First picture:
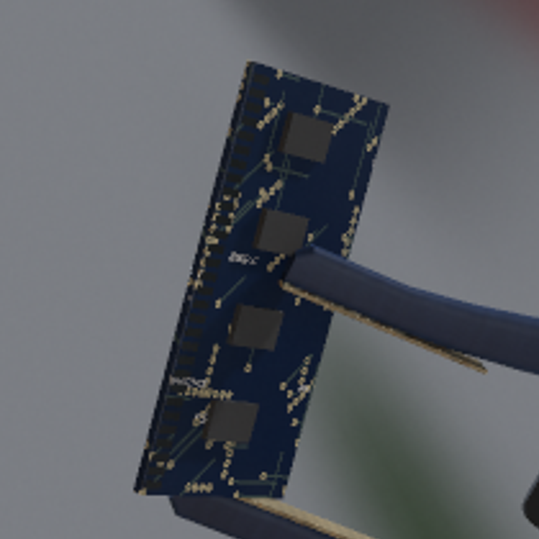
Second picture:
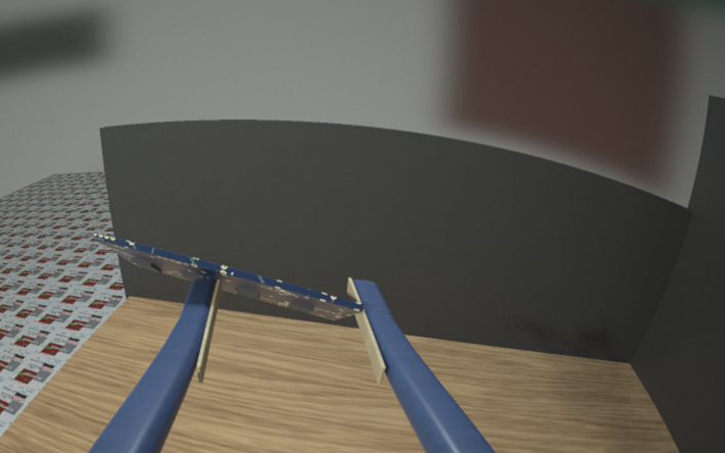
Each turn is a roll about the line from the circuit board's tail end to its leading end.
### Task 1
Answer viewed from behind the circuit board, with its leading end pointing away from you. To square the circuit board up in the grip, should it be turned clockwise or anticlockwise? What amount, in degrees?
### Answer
15 deg anticlockwise
